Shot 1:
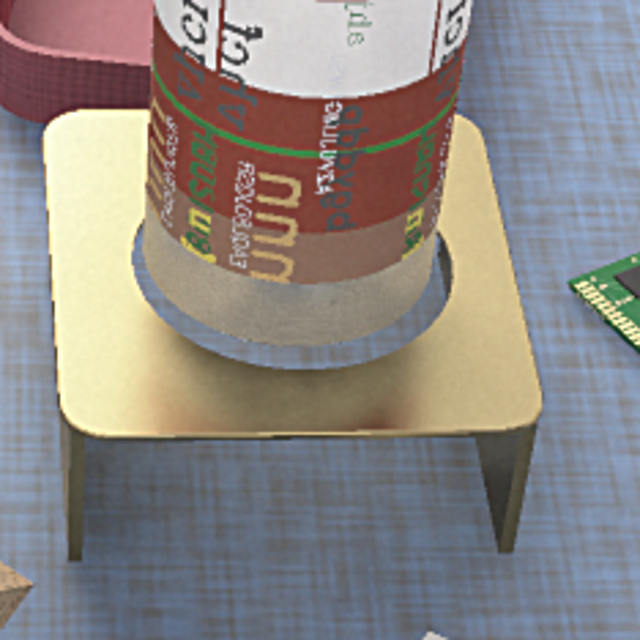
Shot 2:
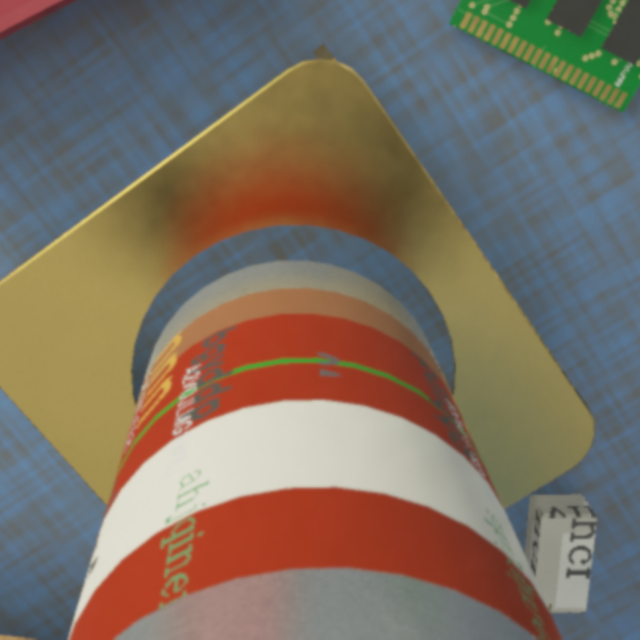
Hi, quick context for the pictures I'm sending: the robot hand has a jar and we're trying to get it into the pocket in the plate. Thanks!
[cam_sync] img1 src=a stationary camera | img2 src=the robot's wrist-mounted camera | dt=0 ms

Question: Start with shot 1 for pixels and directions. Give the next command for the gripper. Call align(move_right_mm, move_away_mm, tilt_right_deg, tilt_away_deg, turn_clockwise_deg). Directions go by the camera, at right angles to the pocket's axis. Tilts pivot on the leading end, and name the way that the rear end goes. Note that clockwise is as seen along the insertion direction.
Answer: align(1.3, 1.8, 0, 0, 0)
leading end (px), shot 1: (286, 257)
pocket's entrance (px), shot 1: (292, 261)
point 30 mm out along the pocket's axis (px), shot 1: (303, 142)
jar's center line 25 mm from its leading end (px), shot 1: (296, 158)
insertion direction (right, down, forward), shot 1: [-0.06, 0.65, 0.76]
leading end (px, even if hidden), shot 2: (291, 395)
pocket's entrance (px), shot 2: (293, 380)
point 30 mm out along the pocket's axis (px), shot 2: (297, 455)
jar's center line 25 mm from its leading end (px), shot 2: (296, 459)
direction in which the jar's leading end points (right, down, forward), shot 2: [-0.01, -0.31, 0.95]
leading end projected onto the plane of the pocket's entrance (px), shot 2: (291, 390)
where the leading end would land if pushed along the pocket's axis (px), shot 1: (285, 266)
